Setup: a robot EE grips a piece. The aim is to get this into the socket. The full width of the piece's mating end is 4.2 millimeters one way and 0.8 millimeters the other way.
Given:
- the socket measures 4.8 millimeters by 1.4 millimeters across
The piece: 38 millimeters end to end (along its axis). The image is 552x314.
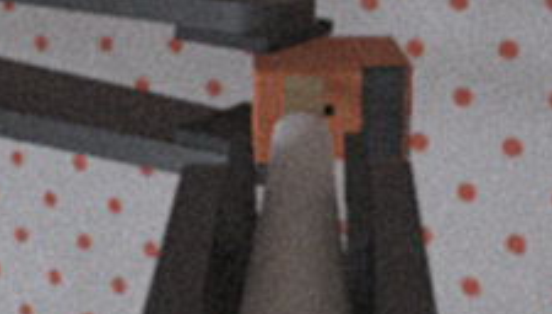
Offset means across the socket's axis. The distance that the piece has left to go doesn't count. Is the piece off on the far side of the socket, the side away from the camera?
No
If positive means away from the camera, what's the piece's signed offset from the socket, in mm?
-4 mm
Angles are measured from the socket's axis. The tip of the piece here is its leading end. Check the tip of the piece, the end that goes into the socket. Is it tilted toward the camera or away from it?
Toward the camera
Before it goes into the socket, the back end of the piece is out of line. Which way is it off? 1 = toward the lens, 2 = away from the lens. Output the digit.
2
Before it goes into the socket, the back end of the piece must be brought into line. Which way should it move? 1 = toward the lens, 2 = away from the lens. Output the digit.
1
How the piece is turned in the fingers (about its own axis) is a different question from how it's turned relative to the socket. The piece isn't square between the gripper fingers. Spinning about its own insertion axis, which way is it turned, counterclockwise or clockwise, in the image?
clockwise
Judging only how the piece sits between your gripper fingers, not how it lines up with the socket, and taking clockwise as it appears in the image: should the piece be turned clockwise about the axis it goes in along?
No
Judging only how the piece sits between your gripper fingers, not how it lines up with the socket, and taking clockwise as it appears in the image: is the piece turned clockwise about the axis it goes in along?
Yes
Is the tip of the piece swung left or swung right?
It's swung right.
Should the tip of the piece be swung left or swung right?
It should be swung left.
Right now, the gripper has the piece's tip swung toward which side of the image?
Right
